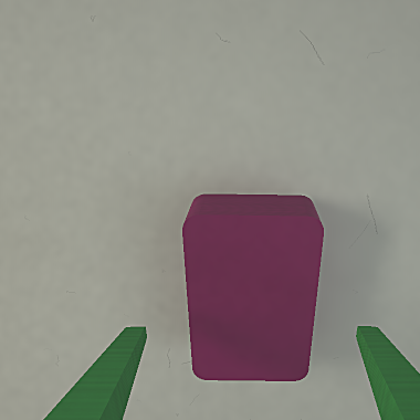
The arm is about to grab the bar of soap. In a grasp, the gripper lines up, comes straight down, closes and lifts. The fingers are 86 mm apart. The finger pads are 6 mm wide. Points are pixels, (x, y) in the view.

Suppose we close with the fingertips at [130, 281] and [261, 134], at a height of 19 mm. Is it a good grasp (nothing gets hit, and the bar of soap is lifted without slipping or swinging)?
No.
